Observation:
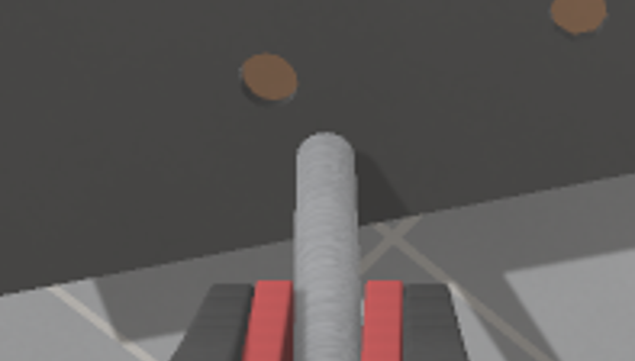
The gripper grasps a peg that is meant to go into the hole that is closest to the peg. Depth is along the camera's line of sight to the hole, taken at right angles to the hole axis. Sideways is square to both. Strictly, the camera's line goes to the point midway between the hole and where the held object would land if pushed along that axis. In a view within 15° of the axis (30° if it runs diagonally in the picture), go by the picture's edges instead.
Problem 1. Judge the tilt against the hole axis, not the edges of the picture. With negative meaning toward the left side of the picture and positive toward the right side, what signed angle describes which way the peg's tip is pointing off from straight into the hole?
-8°
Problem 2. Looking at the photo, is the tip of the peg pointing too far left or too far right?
It's pointing too far left.
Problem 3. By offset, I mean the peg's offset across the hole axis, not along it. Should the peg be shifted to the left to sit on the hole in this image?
Yes
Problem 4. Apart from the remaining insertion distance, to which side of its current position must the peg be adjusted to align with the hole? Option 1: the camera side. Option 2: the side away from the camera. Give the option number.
1
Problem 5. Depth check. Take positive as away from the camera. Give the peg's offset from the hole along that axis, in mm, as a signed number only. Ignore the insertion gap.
+2.6
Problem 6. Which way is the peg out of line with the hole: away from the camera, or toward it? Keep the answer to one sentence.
It is out of line away from the camera.
